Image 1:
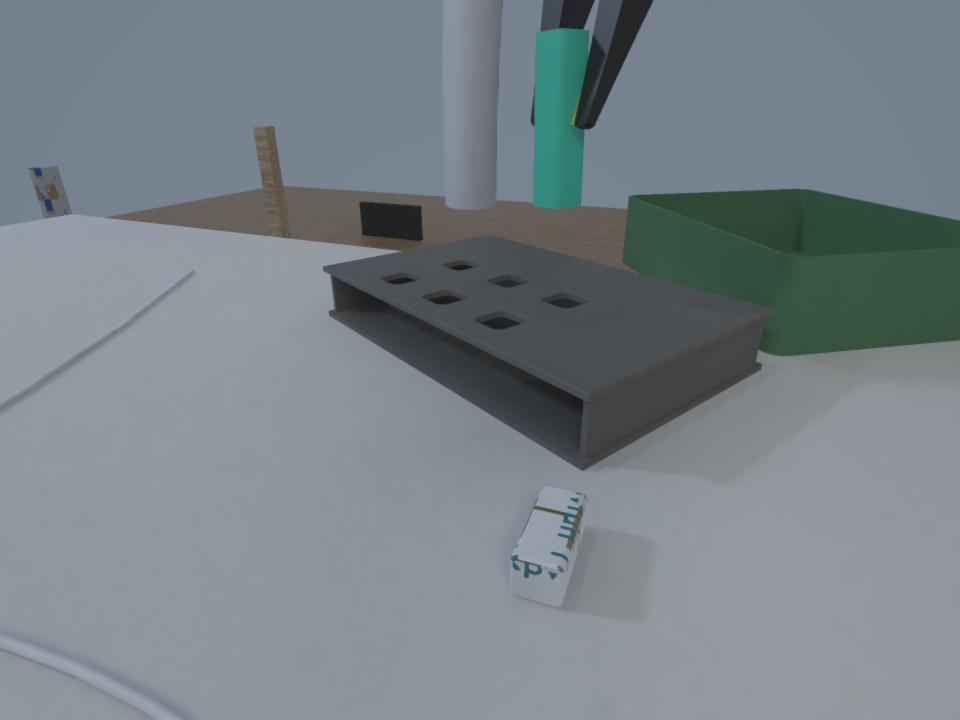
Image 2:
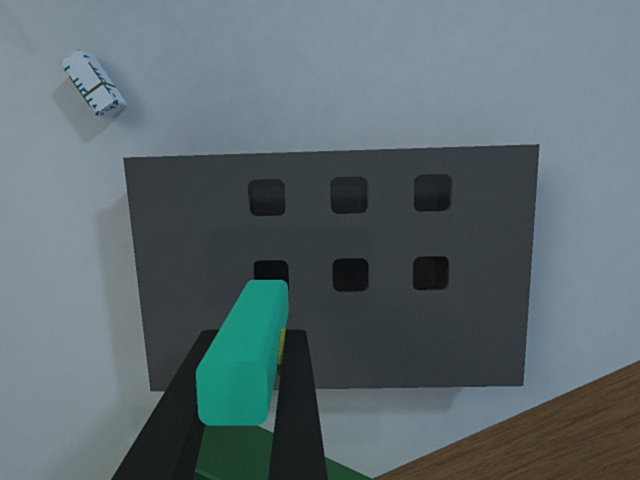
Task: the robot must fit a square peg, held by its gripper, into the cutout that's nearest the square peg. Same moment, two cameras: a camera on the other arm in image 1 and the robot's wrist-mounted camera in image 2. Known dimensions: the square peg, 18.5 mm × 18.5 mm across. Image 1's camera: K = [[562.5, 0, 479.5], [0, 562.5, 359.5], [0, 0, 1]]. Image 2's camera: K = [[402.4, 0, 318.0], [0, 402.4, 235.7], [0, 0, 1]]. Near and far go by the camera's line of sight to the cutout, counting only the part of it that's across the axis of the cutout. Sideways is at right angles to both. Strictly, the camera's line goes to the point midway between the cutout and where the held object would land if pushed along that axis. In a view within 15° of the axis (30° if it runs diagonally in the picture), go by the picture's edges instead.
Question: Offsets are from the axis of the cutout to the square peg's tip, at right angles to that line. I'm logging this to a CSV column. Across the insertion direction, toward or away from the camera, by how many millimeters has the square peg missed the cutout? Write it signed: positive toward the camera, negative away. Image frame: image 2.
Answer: 6.0
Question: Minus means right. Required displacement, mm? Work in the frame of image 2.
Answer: 3.0 mm
